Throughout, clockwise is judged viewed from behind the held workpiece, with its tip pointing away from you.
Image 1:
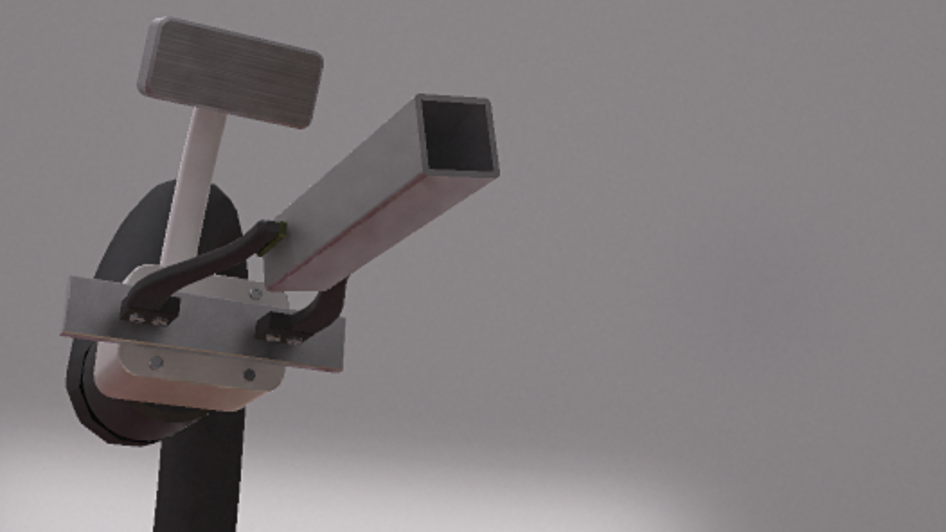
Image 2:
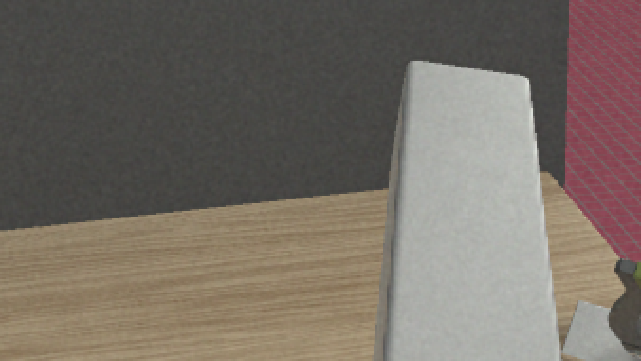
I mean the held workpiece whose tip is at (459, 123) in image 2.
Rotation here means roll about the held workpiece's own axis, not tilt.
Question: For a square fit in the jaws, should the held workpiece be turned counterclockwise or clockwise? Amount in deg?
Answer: 9 degrees counterclockwise
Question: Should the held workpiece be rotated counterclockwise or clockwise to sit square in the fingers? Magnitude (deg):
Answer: 9 degrees counterclockwise
